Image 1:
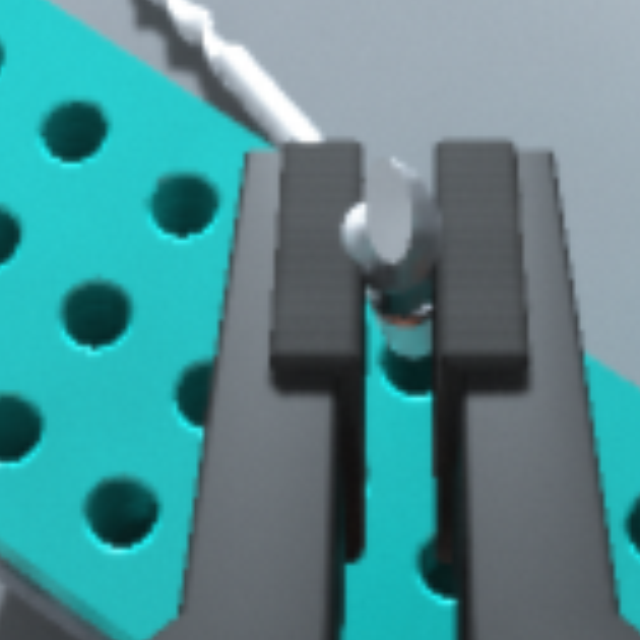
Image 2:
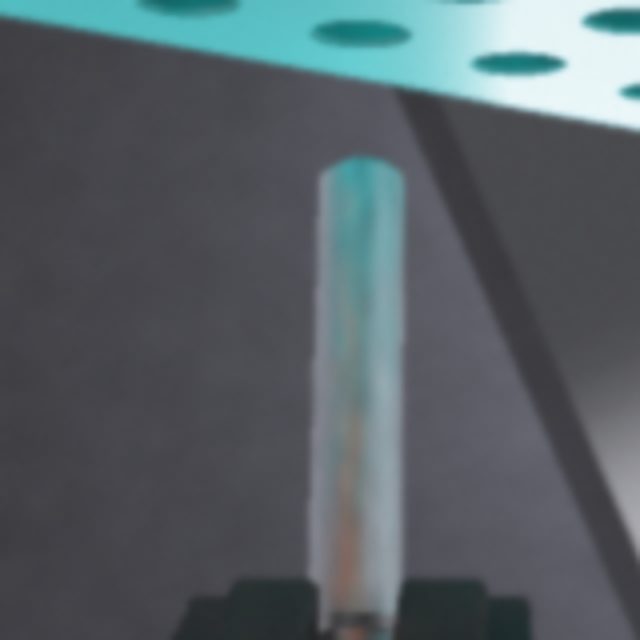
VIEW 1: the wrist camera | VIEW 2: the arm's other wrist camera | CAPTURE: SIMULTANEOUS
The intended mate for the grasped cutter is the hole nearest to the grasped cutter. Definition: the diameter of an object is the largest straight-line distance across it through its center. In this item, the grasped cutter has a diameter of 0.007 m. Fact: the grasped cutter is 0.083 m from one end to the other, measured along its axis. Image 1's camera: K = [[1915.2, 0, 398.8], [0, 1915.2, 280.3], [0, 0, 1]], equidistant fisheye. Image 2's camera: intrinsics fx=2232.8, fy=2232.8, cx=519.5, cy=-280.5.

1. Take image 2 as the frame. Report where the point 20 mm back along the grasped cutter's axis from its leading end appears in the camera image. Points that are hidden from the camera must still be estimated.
[358, 406]

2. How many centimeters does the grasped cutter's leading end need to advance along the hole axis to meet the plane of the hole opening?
1.19 cm

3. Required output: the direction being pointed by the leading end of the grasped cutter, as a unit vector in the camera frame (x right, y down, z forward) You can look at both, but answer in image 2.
[-0.03, -0.79, 0.61]

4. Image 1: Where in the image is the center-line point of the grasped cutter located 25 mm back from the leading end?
[408, 301]

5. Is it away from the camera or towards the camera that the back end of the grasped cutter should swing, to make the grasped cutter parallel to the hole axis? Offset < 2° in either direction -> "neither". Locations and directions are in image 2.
away

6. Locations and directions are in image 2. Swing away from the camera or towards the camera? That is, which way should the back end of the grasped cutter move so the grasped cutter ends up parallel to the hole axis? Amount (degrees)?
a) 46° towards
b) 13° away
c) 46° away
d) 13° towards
b

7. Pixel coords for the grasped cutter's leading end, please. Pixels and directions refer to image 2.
[362, 173]

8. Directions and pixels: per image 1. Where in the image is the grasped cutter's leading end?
[413, 325]

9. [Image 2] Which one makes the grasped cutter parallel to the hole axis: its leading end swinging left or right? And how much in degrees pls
1° right

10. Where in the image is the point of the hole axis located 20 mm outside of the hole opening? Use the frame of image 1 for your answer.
[418, 304]

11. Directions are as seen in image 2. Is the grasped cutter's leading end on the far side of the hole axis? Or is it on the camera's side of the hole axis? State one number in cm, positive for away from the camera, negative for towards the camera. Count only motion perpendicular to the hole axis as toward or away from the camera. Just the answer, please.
0.04

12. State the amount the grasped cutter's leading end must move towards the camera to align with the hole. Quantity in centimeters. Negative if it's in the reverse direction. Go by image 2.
0.04

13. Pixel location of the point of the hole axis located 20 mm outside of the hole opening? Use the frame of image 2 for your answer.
[353, 269]

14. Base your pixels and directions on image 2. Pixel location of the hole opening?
[360, 34]

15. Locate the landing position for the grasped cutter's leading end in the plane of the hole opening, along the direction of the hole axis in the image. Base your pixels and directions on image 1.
[413, 358]

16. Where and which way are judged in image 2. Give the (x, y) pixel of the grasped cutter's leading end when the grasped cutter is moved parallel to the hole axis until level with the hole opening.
[366, 35]

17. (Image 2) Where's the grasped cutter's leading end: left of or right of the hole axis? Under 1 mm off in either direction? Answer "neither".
neither

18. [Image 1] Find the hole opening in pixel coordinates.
[417, 362]
